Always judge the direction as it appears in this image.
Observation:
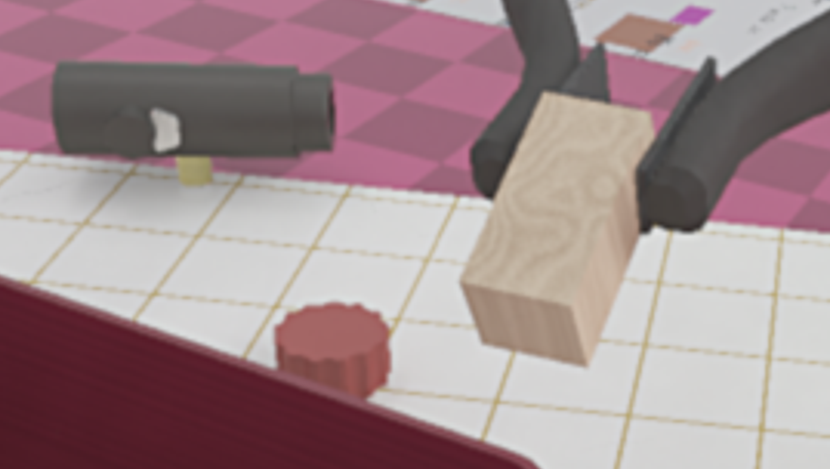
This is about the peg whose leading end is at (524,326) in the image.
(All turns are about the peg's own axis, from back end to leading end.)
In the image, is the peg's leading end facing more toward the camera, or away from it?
Toward
